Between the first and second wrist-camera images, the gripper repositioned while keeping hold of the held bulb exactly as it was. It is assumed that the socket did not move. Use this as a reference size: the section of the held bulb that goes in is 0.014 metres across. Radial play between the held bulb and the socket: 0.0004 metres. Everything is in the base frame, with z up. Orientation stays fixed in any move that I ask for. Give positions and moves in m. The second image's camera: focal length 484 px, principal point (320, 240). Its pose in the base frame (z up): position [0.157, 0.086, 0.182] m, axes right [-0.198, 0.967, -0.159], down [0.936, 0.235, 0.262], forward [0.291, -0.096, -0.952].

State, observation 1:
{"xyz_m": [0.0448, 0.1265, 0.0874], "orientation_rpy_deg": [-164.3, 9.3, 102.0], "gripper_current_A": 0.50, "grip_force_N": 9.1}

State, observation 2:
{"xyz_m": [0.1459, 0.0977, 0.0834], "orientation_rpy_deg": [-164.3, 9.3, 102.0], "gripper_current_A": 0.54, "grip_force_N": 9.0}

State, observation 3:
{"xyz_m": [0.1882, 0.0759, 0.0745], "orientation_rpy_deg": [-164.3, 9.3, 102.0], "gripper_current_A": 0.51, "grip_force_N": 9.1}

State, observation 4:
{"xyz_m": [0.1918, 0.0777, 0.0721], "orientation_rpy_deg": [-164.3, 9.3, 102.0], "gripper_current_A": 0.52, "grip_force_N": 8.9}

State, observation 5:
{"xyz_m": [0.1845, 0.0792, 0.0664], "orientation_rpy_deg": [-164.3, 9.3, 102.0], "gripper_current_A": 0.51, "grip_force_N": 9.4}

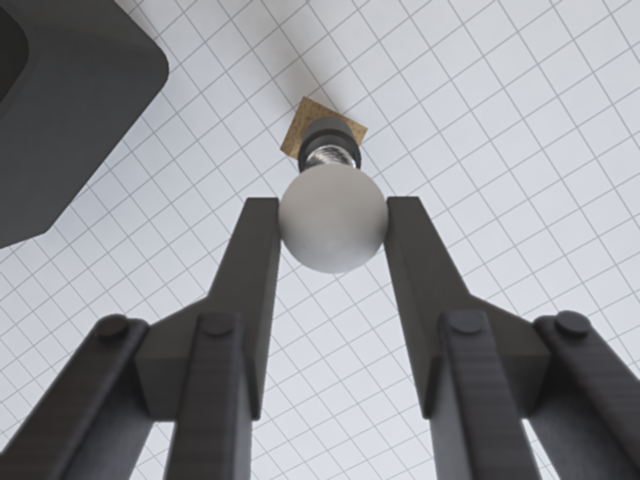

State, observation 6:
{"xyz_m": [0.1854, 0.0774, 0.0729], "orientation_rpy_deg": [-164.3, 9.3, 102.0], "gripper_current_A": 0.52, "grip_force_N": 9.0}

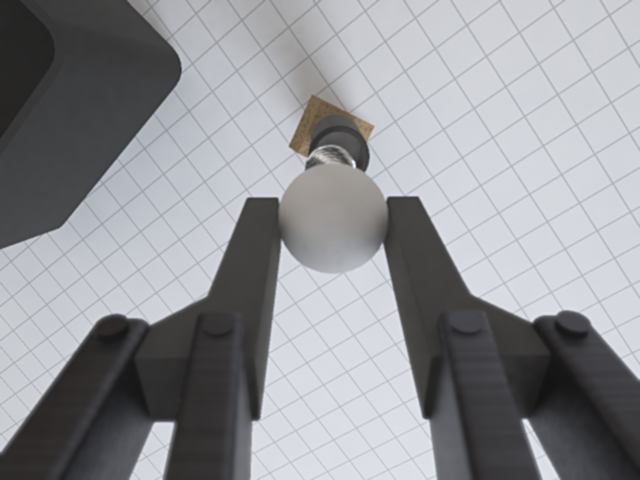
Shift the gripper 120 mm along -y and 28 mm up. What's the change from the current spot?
[0.0000, -0.1200, 0.0280]
